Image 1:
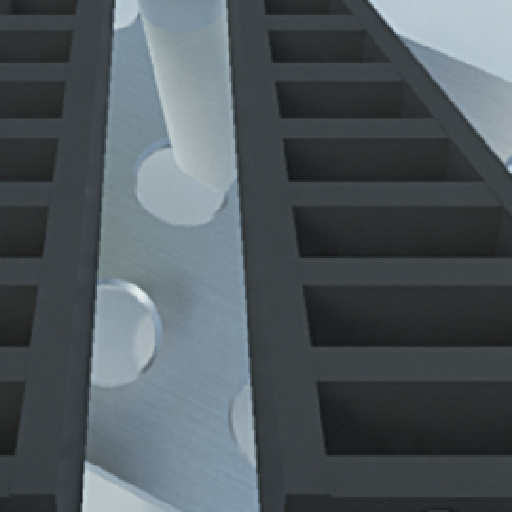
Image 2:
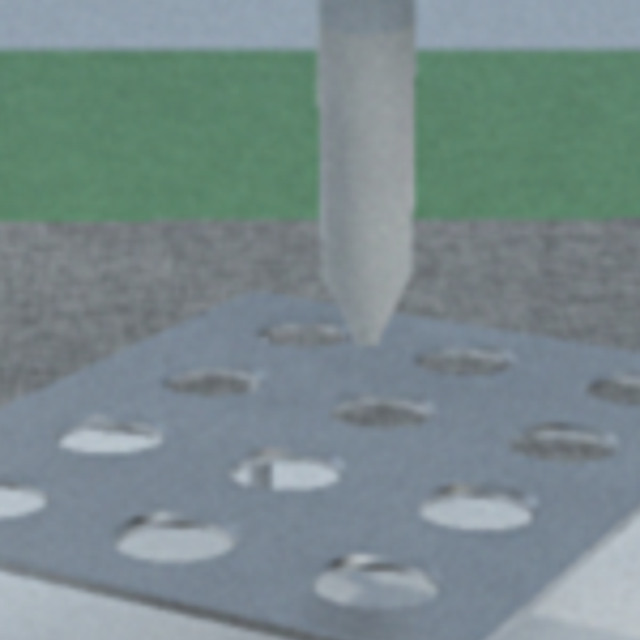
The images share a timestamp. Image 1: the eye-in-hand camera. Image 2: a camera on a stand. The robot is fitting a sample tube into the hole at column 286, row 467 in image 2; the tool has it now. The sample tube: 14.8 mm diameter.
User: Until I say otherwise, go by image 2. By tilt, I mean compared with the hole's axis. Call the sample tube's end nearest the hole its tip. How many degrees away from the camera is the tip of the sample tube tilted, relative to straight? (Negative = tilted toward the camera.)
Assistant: 15°
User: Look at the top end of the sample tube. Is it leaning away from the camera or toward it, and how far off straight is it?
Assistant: Toward the camera, 15 degrees
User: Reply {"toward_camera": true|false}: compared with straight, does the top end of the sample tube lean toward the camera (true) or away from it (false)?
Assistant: {"toward_camera": true}
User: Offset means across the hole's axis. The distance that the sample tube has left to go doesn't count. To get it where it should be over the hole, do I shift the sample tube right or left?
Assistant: left
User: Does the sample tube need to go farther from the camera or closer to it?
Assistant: Closer to the camera, by 3.0 mm.
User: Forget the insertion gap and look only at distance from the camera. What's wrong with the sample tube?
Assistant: Too far from the camera.
